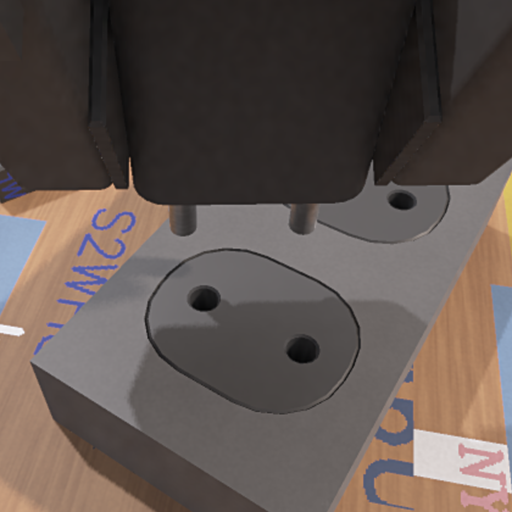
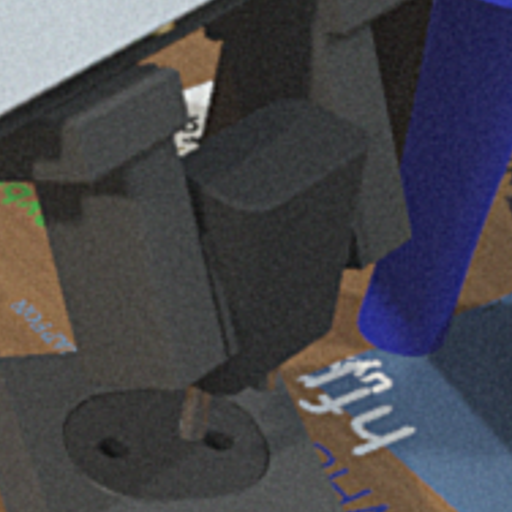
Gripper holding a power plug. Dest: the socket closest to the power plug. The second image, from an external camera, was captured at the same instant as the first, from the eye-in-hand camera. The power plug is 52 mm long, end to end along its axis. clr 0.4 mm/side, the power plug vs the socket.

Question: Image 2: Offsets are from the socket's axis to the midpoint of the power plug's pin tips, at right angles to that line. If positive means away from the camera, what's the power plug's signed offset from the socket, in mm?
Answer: -3.5 mm

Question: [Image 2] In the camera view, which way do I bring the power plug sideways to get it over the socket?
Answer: To the left

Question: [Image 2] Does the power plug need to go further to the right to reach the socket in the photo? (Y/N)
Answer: N

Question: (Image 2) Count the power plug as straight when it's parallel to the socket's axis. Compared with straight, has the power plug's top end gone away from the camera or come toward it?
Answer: Away

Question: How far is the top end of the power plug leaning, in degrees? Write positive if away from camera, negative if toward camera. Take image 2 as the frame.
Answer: +2°

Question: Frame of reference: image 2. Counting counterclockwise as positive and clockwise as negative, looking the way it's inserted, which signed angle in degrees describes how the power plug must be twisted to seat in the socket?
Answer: -34°

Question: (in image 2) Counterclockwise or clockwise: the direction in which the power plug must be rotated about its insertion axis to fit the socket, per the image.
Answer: clockwise

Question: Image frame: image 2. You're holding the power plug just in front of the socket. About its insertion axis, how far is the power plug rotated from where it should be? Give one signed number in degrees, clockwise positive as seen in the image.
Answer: -34°

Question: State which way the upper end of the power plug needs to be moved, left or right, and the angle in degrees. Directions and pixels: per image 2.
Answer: Right, 3 degrees

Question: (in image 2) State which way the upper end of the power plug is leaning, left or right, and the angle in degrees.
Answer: Left, 3 degrees
